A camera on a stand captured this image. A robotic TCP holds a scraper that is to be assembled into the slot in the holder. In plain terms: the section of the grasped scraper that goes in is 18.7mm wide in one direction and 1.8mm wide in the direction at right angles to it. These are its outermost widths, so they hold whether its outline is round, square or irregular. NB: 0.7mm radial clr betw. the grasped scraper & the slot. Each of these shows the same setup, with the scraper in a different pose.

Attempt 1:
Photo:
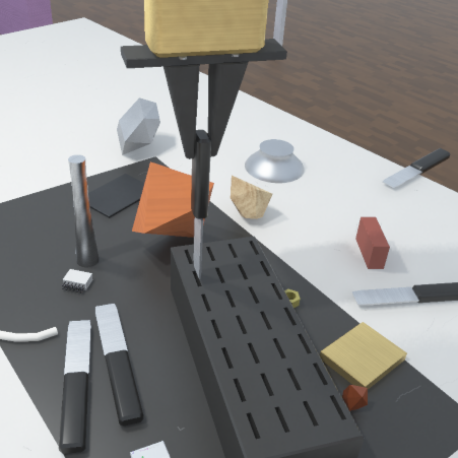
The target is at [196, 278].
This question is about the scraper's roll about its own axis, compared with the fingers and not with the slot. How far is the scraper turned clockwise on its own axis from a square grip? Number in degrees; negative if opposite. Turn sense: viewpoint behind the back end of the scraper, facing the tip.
0
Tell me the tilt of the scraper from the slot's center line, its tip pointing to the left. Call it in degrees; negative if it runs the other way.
0
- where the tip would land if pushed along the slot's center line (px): [196, 278]
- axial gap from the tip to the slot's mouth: 6 mm

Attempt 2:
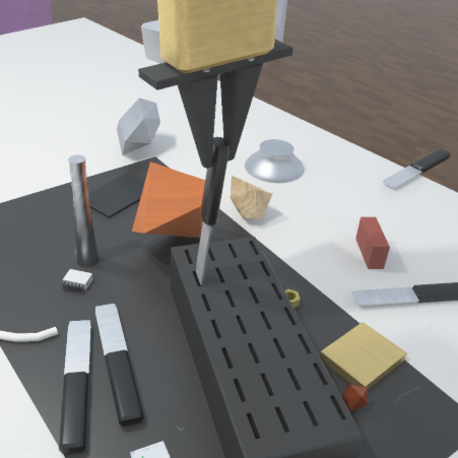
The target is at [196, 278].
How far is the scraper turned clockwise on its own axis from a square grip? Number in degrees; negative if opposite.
18
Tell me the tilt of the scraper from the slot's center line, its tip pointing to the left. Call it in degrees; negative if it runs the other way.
5
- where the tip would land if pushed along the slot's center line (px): [198, 279]
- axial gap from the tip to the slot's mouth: 1 mm

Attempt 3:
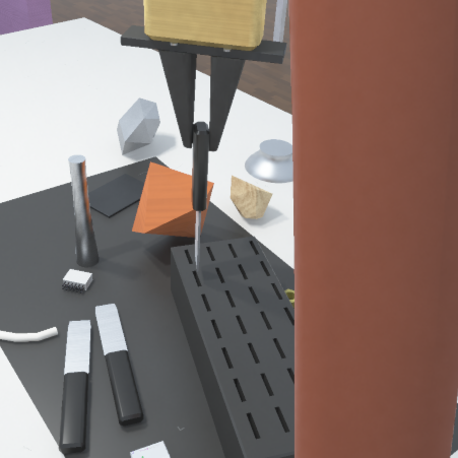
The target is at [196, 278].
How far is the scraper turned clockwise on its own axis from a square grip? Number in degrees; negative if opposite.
-17
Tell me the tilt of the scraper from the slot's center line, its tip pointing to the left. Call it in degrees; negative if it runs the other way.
0
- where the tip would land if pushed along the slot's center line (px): [196, 274]
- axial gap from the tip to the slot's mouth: 11 mm

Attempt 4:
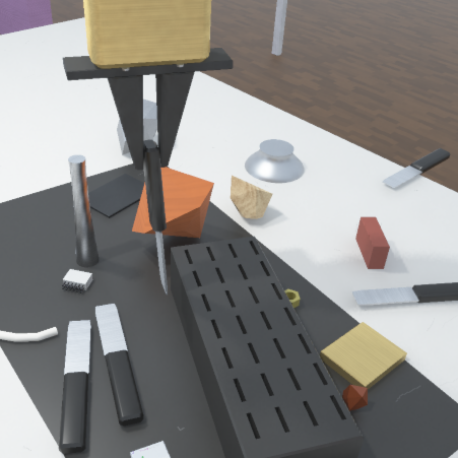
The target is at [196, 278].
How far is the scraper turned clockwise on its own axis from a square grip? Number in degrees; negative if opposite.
0
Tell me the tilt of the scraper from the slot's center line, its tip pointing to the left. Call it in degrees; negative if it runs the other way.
-4
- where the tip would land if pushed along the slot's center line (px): [164, 290]
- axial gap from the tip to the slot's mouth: 2 mm

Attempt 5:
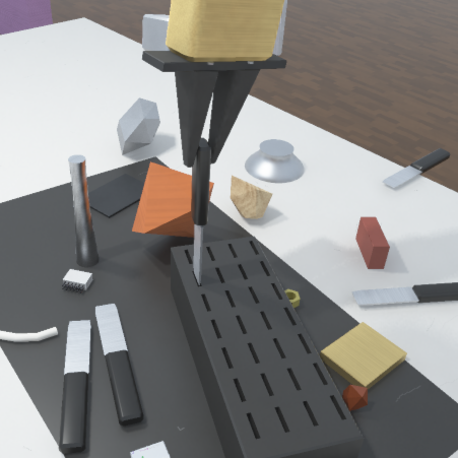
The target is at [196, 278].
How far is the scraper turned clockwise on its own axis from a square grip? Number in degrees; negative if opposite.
22
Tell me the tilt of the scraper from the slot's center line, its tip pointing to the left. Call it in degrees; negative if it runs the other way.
0
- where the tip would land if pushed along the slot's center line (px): [196, 278]
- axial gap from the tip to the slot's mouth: 0 mm

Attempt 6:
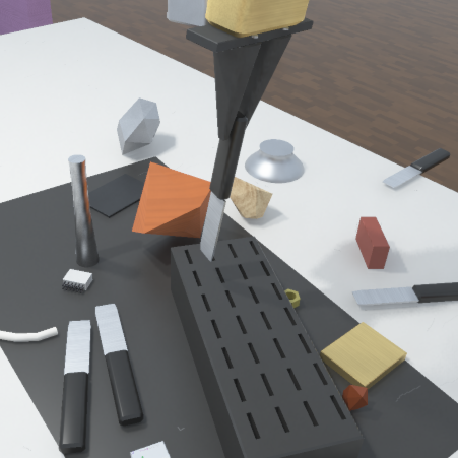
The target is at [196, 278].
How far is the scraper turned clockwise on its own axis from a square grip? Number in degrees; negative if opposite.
20
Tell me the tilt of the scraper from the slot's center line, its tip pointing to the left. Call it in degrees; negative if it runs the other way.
8
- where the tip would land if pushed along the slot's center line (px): [204, 277]
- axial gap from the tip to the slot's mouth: 24 mm
